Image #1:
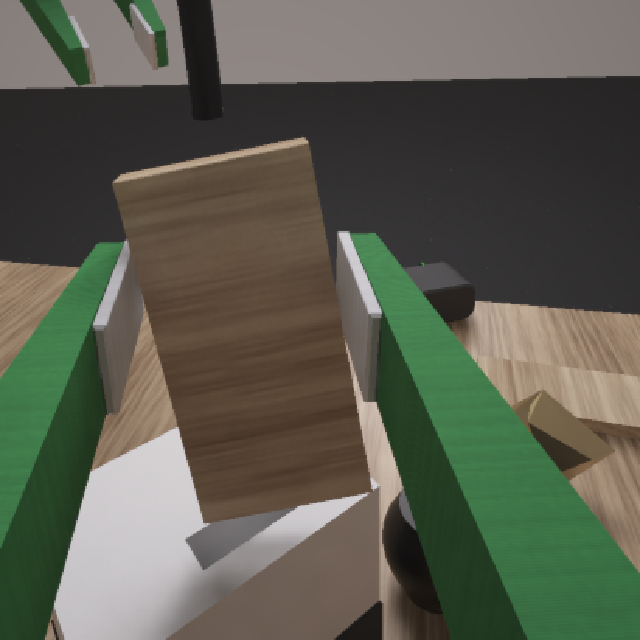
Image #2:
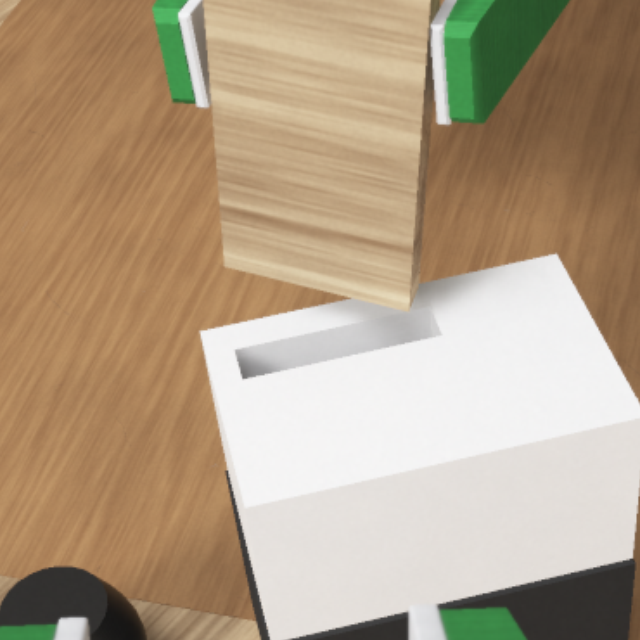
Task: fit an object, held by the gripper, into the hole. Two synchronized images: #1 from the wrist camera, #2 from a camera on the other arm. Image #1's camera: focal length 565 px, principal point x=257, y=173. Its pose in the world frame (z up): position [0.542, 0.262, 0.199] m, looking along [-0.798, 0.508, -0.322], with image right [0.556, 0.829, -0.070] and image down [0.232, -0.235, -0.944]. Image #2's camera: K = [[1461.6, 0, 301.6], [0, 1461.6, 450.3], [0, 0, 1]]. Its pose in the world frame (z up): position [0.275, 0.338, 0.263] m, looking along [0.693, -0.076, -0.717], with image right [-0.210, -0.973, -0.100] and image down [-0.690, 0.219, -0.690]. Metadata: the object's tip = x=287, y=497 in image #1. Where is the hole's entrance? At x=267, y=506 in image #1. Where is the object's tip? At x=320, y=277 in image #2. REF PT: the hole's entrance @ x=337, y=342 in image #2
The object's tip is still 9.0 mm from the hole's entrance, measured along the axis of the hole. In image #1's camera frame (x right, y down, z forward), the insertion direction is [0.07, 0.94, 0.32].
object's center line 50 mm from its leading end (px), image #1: x=235, y=268
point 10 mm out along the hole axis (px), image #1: x=264, y=470
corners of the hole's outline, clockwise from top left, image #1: x=184, y=539, x=319, y=454, x=342, y=477, x=203, y=570
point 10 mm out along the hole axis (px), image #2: x=332, y=298
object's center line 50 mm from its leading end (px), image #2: x=320, y=42
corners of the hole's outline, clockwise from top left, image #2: x=234, y=349, x=430, y=306, x=442, y=335, x=242, y=379
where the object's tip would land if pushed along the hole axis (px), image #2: x=325, y=316
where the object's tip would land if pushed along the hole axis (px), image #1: x=289, y=530

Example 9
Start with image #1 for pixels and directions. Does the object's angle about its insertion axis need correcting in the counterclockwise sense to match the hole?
Yes.

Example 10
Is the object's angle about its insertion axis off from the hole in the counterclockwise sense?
No.

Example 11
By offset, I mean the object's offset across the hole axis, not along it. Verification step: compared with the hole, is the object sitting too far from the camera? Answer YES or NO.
NO

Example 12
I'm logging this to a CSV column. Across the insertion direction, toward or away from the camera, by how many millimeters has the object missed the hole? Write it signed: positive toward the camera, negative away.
5.9

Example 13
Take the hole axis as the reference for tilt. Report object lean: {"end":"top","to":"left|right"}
{"end":"top","to":"left"}

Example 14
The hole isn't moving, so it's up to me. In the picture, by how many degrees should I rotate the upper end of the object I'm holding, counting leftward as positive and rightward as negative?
-7°

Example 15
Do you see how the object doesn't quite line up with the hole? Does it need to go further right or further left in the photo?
It needs to go further left.

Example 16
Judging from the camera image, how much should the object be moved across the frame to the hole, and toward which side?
4.3 mm toward the left

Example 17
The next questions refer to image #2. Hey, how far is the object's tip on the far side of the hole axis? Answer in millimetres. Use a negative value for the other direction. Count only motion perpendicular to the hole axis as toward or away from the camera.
7.1
